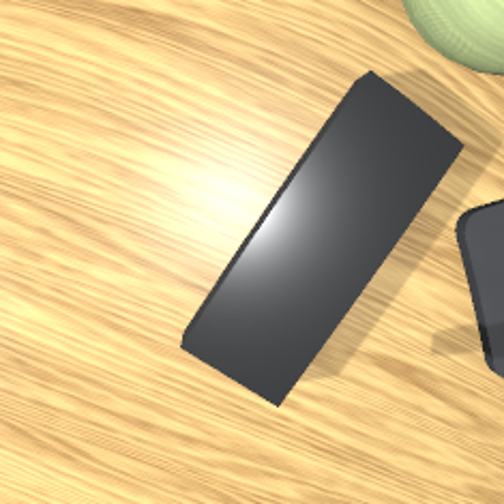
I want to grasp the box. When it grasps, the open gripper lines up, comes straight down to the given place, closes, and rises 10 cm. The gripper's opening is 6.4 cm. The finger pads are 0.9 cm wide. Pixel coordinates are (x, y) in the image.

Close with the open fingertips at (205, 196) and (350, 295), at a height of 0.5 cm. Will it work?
Yes
